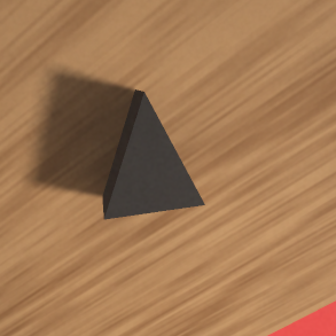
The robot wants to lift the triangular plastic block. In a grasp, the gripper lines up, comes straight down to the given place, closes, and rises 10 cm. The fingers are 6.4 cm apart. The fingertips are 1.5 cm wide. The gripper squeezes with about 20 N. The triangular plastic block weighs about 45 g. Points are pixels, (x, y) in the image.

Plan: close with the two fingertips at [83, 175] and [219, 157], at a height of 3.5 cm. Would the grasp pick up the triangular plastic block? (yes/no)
no
